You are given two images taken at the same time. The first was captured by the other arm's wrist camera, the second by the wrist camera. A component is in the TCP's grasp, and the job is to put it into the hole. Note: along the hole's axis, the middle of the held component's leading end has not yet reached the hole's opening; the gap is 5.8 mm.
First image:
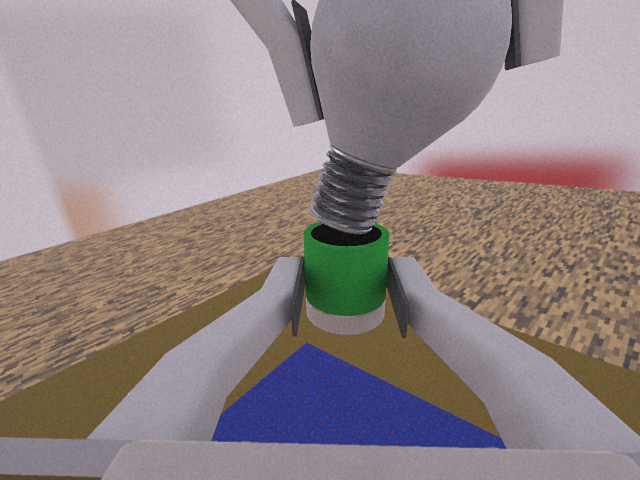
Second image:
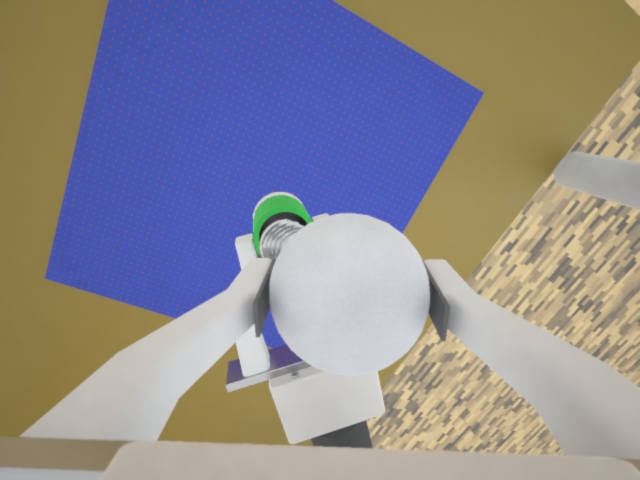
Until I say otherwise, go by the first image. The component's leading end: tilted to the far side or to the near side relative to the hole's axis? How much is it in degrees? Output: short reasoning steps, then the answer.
If it were straight, the component would be seen about 72° from end-on
It's seen about 69° from end-on
Its back end leans 72 - 69 = 3° to the near side, so its leading end points to the far side
=> 3° to the far side
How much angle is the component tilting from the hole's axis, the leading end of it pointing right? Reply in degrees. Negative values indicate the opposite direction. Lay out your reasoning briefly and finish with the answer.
Leading end at (340, 218)
50 mm back along its center line: (392, 80)
If it were straight, that would be at (340, 72)
The difference has a component of 50.9 px right
At about 3.13 px/mm, that's 50.9 / 3.13 = 16.3 mm
Its back end leans asin(16.3 / 50) = 19° that way, so its leading end points left
=> -19
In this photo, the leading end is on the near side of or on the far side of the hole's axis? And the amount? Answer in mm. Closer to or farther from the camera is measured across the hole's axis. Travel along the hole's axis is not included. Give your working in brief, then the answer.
The first image: leading end at (340, 218), hole at (346, 232)
The second image: leading end at (282, 242), hole at (285, 237)
Let g be the gap along the axis, d the offset away from the first image's camera, and s the offset to the right in the first image
s ≈ -2.3 mm
In the first image it looks 5.2 mm out along the axis: 0.94 g + 0.35 d = 5.2
In the second image it looks 2.3 mm out along the axis: 0.35 g - 0.94 d + 0.02 s = 2.3
Solving: g = 5.7 mm, d = -0.4 mm
=> 0.4 mm to the near side
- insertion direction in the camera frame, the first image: [0.02, 0.93, 0.37]
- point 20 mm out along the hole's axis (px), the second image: (289, 251)
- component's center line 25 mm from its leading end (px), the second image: (304, 259)
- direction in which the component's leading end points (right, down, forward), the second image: [-0.50, -0.30, 0.81]
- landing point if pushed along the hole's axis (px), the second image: (281, 238)
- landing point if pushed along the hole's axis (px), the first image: (340, 232)
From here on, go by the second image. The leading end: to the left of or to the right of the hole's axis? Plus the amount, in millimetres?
2.3 mm left
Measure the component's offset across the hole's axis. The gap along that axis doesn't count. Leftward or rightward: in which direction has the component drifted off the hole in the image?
Leftward
